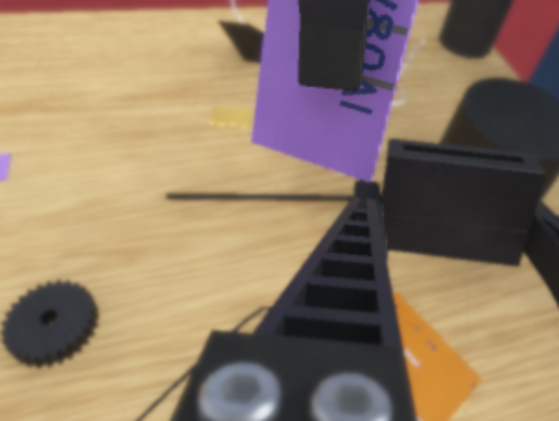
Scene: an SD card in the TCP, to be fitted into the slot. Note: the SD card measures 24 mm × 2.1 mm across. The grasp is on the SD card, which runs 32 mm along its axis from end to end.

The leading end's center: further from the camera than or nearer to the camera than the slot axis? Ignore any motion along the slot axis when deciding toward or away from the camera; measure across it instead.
Nearer
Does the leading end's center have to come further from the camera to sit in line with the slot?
Yes
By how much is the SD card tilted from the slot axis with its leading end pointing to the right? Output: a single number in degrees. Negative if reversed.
-7.1
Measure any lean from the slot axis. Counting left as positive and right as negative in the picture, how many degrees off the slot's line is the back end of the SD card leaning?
-7.1°
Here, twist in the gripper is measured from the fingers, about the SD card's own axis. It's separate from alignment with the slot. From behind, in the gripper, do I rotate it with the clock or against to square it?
against
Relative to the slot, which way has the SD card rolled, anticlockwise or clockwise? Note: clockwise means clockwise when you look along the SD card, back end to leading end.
Clockwise
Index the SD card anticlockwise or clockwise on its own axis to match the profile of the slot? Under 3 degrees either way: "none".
Anticlockwise
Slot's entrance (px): [462, 153]
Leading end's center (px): [310, 160]
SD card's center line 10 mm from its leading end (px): [319, 110]
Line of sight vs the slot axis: 67.9 degrees
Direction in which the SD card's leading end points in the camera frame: [-0.19, 0.89, 0.42]
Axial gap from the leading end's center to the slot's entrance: 0.16 cm
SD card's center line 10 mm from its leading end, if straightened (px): [312, 109]
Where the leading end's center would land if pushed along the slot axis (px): [310, 168]
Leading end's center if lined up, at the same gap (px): [464, 146]
